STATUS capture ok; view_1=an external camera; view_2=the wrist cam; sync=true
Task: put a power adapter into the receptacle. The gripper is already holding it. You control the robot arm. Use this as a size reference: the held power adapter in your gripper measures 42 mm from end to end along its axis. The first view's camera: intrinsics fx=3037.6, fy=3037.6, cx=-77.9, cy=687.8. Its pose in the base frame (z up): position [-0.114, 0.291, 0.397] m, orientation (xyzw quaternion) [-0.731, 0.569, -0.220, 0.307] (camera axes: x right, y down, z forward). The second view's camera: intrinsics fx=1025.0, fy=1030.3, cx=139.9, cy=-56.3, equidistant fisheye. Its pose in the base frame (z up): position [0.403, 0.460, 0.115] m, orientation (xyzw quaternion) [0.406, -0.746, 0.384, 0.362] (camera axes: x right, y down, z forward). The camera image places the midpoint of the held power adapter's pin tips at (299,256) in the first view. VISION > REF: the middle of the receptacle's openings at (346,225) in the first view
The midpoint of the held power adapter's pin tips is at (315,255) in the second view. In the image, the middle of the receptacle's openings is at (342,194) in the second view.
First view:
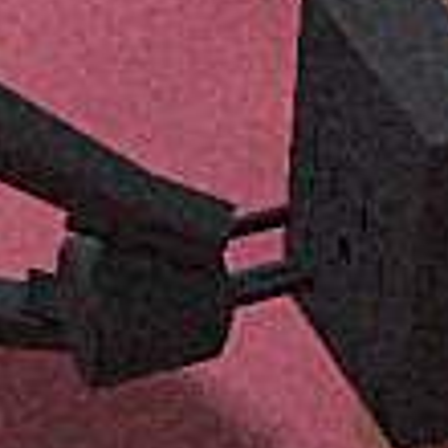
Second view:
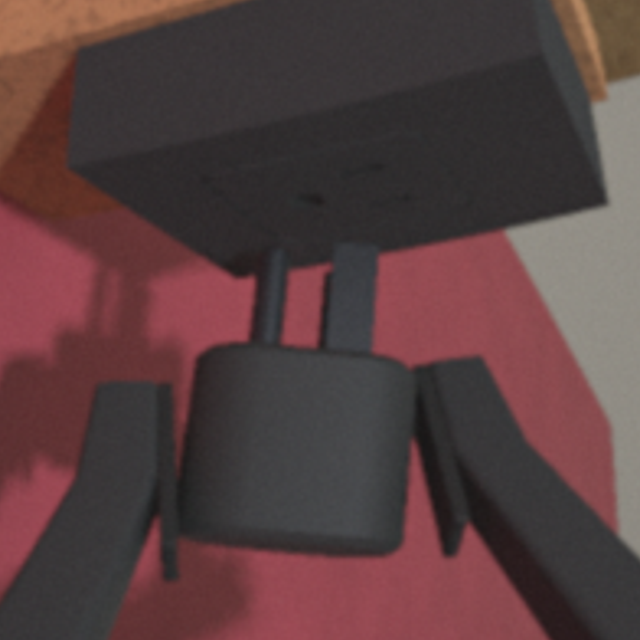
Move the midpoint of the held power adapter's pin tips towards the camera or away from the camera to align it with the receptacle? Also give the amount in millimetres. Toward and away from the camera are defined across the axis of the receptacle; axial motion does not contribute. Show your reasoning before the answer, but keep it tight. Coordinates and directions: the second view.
The second view: tip at (315,255), receptacle at (342,194)
The first view: tip at (299,256), receptacle at (346,225)
Let g be the gap along the axis, d the offset away from the second view's camera, and s the offset to the right in the second view
s ≈ -4.2 mm
In the second view it looks 8.7 mm out along the axis: 0.92 g + 0.39 d + 0.01 s = 8.7
In the first view it looks 3.6 mm across the axis (down is positive): 0.88 d - 0.48 s = 3.6
Solving: g = 8.7 mm, d = 1.8 mm
Answer: towards, 1.8 mm

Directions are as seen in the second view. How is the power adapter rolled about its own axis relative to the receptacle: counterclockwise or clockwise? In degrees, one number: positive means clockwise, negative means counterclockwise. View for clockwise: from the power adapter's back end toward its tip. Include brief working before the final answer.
Across its tip, its midline runs from (259,249) to (371,260)
Matched to the receptacle, that would run from (264,259) to (368,250)
So it's rolled about 29° clockwise
Answer: 29

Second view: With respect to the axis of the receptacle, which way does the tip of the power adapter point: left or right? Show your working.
Tip at (315,255)
30 mm back along its center line: (294,460)
If it were straight, that would be at (317,461)
The difference has a component of 23.0 px left
At about 7.49 px/mm, that's 23.0 / 7.49 = 3.1 mm
Its back end leans asin(3.1 / 30) = 6° that way, so its tip points right
Answer: right
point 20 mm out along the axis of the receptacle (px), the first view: (242,249)
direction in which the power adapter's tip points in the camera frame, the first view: [0.96, -0.27, 0.10]
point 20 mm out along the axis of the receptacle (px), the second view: (347,325)
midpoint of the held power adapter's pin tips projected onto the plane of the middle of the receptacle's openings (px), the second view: (314,200)
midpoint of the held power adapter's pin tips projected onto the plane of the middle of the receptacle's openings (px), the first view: (344,246)
